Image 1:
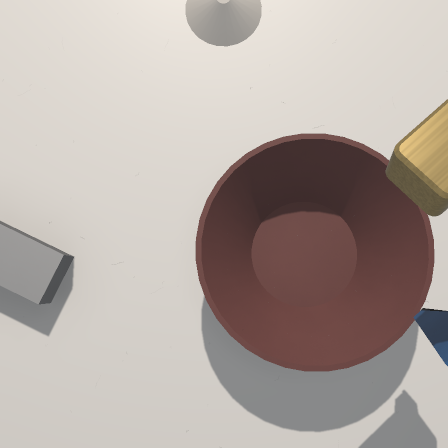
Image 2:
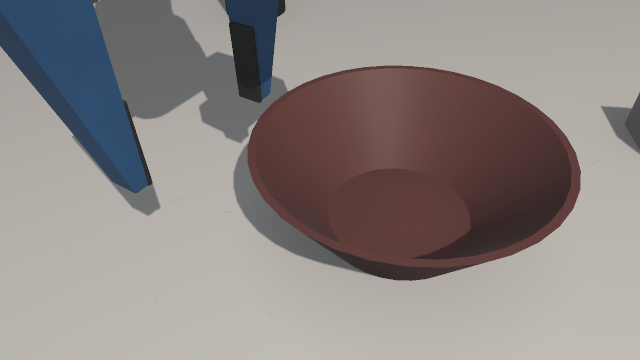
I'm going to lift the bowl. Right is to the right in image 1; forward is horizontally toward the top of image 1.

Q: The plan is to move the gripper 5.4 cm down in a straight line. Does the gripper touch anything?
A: Yes
